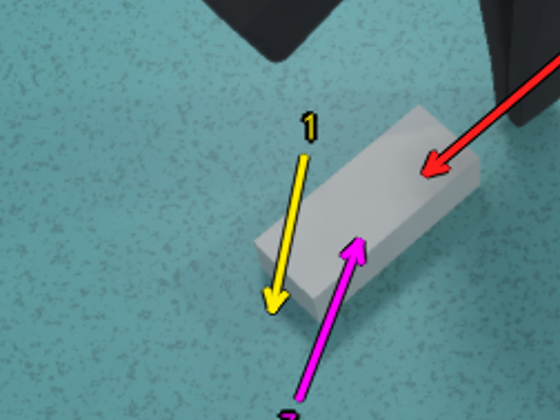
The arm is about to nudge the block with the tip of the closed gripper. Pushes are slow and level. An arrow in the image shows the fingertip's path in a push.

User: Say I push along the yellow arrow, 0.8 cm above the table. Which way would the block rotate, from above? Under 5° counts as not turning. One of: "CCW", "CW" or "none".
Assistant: CCW

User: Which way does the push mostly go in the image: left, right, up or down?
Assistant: down

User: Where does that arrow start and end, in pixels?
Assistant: From (304, 157) to (272, 309)
